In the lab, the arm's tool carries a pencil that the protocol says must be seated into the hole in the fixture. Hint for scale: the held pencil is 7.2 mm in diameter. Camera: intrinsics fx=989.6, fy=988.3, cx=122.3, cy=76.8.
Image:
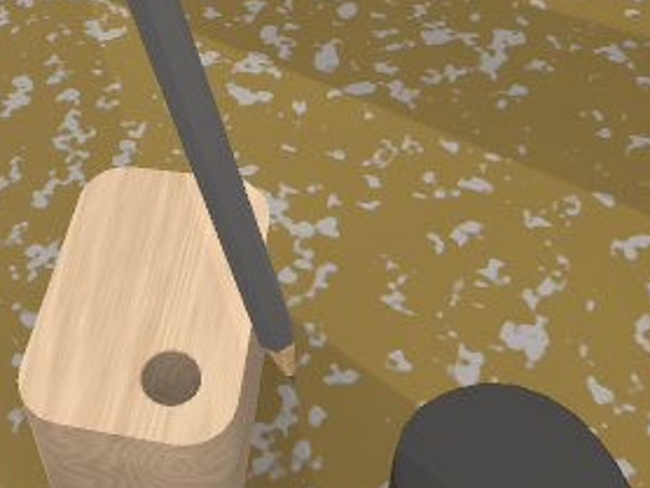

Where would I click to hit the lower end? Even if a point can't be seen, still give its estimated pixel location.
(293, 382)

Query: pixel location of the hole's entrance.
(171, 377)

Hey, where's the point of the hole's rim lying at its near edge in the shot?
(171, 405)

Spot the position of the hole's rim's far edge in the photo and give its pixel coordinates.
(171, 350)

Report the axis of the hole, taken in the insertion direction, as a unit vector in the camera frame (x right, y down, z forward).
[0.10, 0.73, 0.68]

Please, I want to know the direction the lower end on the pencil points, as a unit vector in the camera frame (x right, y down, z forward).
[0.31, 0.76, 0.57]

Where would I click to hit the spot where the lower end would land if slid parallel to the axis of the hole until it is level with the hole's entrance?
(293, 389)

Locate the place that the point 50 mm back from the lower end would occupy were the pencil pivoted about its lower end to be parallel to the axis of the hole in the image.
(298, 217)

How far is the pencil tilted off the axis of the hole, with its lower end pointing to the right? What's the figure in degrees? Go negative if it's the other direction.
13

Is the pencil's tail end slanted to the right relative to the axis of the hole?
no

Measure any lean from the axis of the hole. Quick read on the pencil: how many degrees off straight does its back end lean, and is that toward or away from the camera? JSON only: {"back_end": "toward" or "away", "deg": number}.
{"back_end": "away", "deg": 5}

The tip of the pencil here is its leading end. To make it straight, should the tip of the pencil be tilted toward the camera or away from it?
The tip should be tilted 5° away from the camera.

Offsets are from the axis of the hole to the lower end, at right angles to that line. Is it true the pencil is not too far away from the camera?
Yes

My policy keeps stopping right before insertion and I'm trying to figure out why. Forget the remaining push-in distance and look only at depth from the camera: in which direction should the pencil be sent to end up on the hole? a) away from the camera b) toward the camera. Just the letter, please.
a

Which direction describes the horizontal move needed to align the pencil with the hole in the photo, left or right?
Left

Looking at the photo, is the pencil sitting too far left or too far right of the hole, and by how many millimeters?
Too far right, 24 mm
